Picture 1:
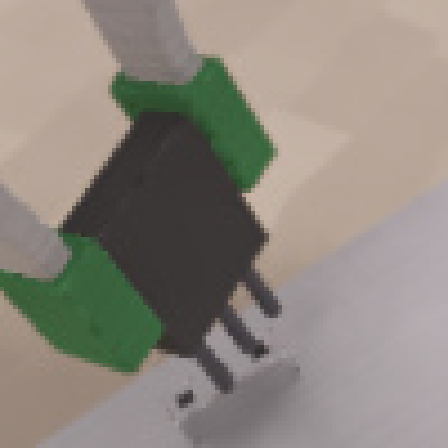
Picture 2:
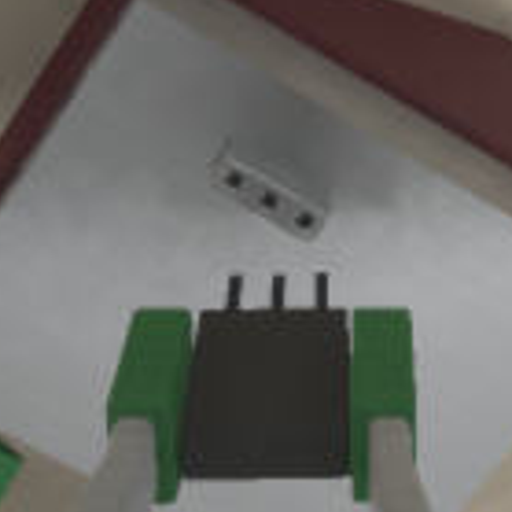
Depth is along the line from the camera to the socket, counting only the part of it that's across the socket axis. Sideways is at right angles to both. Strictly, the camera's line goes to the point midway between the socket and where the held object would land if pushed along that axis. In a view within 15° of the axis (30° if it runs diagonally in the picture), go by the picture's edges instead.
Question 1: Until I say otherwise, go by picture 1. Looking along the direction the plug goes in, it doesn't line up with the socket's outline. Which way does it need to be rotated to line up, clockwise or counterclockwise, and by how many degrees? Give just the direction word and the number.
clockwise 34

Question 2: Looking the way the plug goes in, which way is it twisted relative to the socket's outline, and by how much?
Counterclockwise, 34°

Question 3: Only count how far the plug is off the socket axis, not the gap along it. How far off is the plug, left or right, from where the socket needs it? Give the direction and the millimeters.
4.4 mm right

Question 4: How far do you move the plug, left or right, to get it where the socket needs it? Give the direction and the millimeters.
4.4 mm left

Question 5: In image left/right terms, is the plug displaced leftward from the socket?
No

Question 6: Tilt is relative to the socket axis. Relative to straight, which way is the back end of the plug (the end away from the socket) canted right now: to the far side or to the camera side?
Far side

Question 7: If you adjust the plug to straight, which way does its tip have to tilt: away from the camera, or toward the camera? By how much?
Away from the camera, 3 degrees

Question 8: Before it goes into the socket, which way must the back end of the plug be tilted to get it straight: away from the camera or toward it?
The back end must be tilted 3° toward the camera.

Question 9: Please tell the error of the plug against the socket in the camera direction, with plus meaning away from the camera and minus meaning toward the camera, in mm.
-5.2 mm

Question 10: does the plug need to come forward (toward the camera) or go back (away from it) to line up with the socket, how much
back, 5.2 mm

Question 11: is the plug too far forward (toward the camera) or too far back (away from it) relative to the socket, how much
too far forward, 5.2 mm
